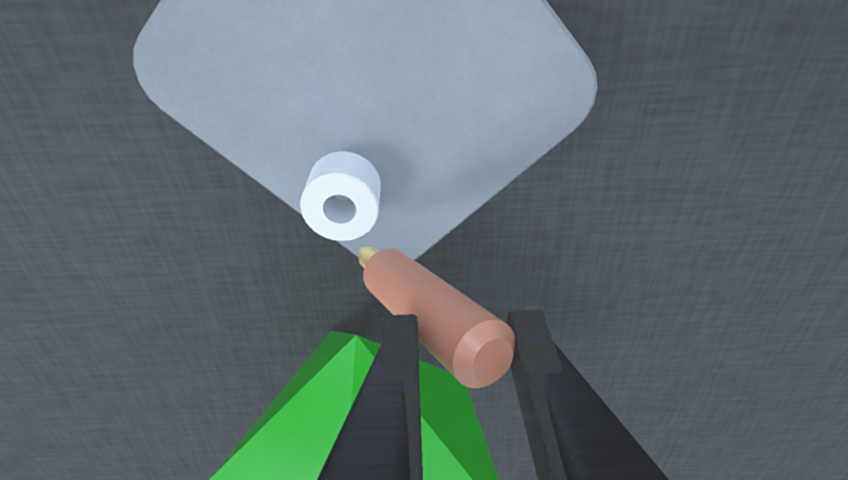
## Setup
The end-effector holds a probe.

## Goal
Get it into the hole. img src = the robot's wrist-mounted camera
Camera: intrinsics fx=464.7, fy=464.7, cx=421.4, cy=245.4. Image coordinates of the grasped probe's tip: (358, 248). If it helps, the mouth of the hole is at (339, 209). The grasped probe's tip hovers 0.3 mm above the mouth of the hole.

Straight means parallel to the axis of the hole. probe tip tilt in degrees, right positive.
-20
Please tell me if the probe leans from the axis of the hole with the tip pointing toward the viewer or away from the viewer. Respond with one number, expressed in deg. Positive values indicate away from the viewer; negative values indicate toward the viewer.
22
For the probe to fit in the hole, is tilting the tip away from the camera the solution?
No
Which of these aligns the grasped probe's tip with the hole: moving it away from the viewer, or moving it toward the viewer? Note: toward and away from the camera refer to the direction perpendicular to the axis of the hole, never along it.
Toward
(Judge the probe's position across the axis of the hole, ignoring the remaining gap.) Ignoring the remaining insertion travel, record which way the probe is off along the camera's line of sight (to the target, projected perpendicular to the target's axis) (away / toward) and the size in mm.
Away, 10.0 mm
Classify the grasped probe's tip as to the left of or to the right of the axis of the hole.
Right
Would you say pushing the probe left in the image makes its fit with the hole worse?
No
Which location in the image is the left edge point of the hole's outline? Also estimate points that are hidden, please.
(322, 206)
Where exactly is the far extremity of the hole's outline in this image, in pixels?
(337, 223)
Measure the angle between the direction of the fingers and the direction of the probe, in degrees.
29
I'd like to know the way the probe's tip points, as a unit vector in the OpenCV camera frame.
[-0.44, -0.26, 0.86]
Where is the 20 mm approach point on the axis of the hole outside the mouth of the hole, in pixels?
(328, 258)
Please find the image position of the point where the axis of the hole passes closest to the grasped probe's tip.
(339, 210)
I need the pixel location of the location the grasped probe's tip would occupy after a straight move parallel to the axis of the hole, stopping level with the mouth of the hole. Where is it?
(358, 247)
